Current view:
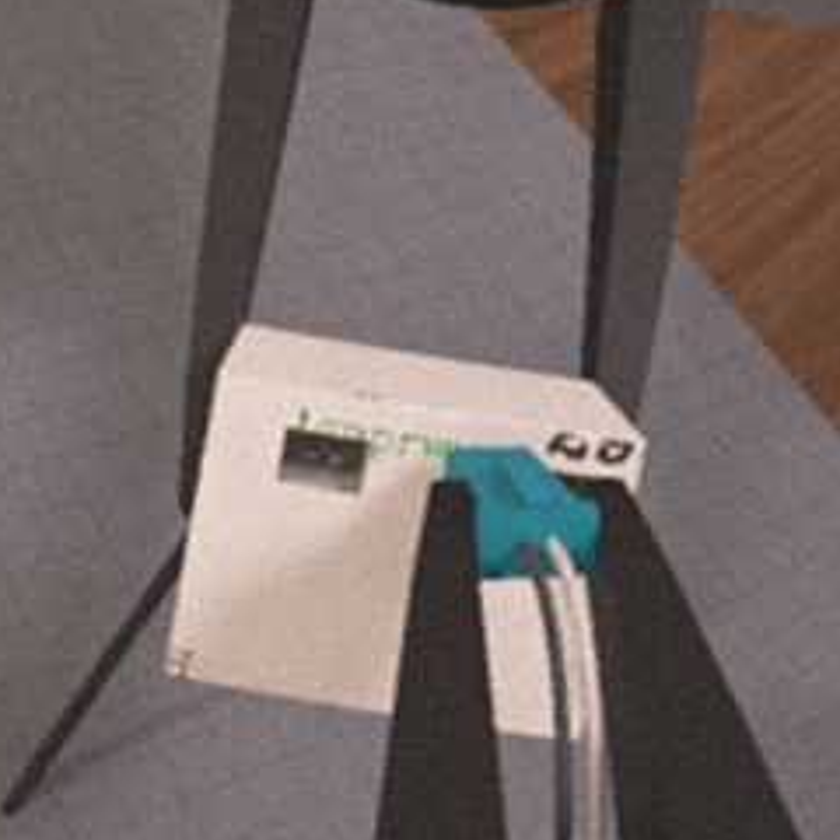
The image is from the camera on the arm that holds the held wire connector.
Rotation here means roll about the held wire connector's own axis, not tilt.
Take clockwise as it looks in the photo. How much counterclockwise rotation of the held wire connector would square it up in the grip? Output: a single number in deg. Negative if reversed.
0
